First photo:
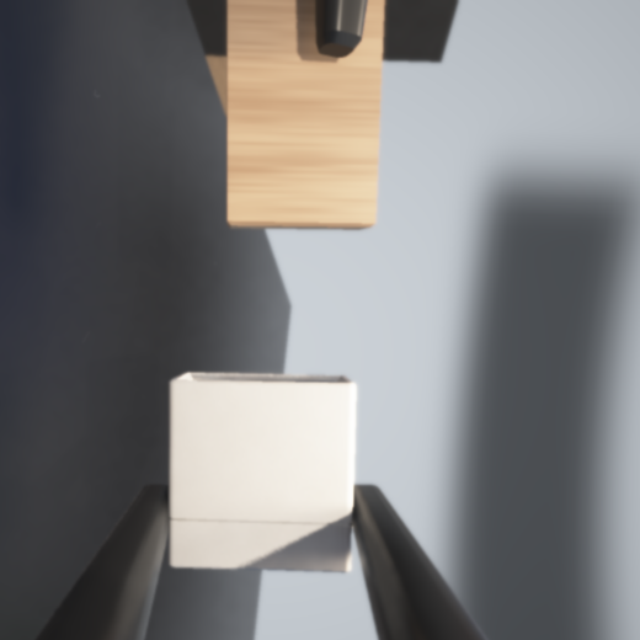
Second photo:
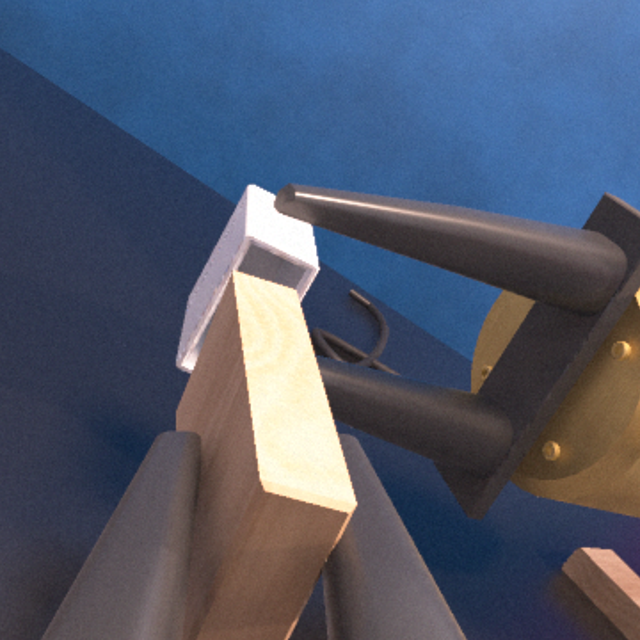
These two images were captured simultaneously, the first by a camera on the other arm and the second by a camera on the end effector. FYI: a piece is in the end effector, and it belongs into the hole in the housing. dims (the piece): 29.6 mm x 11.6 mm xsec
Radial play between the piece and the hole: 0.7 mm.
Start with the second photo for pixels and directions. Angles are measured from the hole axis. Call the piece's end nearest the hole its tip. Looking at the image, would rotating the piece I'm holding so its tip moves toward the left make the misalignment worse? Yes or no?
Yes
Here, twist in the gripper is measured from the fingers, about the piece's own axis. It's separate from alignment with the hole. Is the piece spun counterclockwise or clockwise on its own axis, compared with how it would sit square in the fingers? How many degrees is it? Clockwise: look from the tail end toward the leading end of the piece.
Clockwise, 20°
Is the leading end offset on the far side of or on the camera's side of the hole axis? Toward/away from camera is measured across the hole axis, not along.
Camera's side
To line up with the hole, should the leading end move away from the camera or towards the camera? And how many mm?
Away, 8.1 mm
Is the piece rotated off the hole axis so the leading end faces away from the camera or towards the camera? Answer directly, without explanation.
Towards
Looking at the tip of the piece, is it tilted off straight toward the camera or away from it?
Toward
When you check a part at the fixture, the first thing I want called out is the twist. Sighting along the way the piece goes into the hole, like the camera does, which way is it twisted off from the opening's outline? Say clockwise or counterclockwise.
counterclockwise
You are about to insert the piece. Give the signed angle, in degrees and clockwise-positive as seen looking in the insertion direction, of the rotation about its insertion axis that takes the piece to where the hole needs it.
+6°
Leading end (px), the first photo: (298,227)
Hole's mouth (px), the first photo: (263,377)
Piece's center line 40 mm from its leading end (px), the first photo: (302,21)
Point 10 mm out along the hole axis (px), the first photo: (264,328)
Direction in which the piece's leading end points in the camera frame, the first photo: [-0.01, 0.99, 0.15]
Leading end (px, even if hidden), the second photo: (234,350)
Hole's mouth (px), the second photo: (245,318)
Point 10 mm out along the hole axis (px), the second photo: (244,339)
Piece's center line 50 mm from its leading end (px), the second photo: (257,554)
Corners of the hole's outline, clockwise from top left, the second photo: (251,244), (306,271), (239,387), (186,363)
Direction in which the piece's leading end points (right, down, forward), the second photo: [-0.06, -0.38, 0.92]
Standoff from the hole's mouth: 31.0 mm
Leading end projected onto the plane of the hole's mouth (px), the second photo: (238,282)
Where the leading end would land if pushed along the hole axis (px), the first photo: (295,375)
